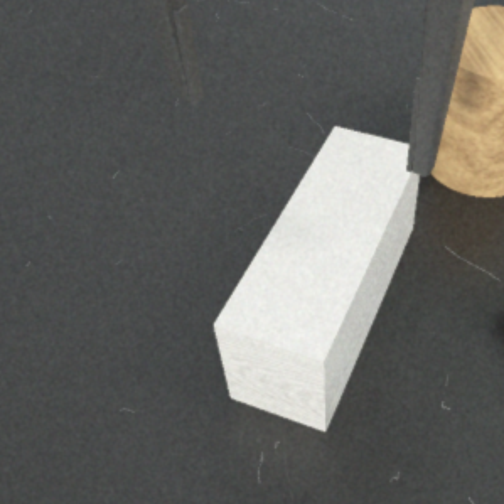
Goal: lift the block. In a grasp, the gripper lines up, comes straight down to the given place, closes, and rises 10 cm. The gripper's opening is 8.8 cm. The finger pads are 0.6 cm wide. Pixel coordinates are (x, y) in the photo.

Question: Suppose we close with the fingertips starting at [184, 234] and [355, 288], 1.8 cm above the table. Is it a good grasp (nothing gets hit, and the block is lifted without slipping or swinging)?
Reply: No.
